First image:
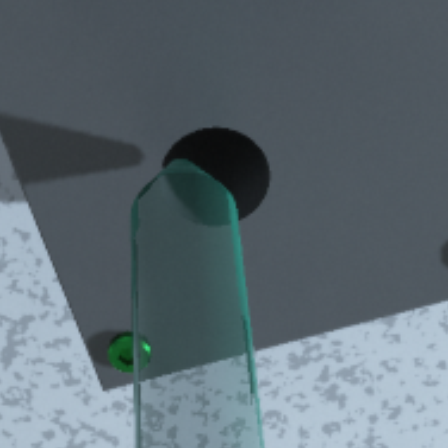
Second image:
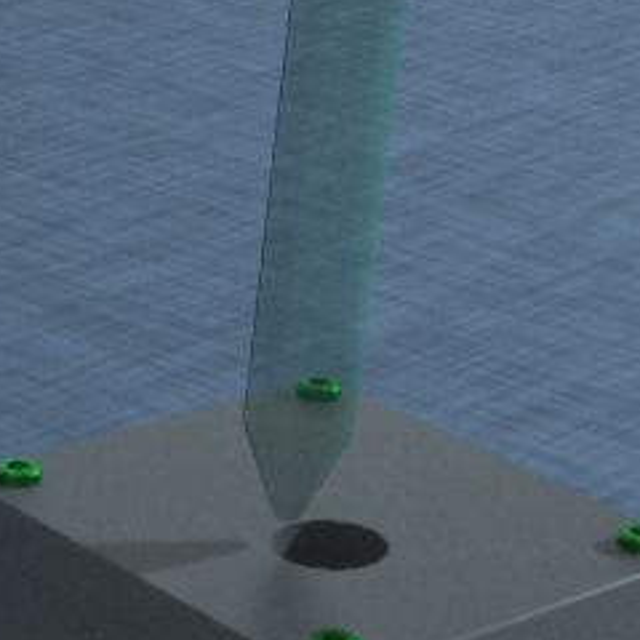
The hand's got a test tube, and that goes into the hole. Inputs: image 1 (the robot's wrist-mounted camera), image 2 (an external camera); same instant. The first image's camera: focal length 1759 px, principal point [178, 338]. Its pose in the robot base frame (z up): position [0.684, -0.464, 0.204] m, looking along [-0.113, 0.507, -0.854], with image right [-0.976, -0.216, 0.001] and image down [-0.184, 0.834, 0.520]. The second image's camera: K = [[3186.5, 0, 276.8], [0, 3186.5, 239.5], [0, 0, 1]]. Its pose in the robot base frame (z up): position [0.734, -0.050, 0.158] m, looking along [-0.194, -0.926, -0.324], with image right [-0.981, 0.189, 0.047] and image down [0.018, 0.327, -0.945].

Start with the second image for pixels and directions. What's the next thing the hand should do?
Swing the test tube's back end 3.4° left and 3.0° farther from the camera, pivoting on its leading end. Move the test tube 5.0 mm right and 0.5 mm closer to the camera. Then slide it straight in.
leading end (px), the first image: [180, 169]
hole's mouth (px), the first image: [215, 177]
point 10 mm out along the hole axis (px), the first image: [216, 214]
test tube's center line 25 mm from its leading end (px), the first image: [188, 283]
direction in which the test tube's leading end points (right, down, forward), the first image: [-0.03, -0.58, 0.81]
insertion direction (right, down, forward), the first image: [0.00, -0.52, 0.85]
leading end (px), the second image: [287, 515]
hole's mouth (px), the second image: [329, 544]
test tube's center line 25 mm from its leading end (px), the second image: [311, 313]
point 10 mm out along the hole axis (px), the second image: [334, 463]
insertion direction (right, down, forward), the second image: [-0.05, 0.94, 0.32]
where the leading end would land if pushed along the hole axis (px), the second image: [286, 540]
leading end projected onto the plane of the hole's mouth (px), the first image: [180, 158]
